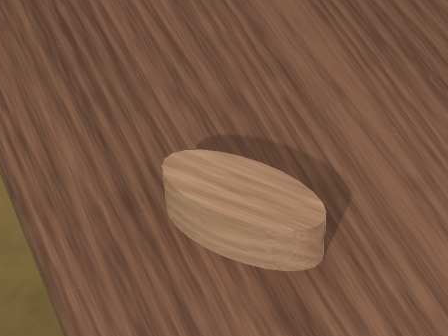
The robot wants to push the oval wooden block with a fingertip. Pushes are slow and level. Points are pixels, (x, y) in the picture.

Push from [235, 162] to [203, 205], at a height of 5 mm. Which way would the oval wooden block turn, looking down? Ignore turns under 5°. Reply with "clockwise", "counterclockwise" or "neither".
counterclockwise
